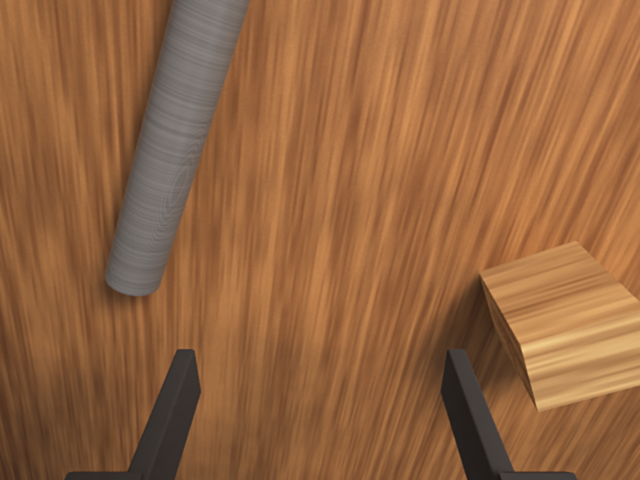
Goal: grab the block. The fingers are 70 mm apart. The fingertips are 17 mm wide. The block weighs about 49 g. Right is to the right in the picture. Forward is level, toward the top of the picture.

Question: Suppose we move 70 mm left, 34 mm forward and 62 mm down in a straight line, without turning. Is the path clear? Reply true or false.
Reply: true
